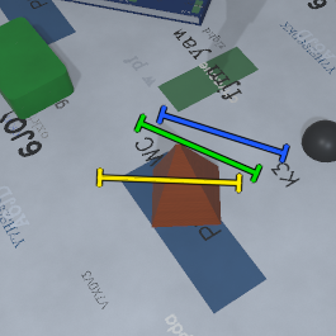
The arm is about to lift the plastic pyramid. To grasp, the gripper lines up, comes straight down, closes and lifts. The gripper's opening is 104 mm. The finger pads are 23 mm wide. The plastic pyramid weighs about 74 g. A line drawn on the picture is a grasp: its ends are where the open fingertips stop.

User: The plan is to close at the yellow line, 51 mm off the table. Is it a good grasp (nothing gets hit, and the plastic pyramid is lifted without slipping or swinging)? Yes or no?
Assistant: Yes
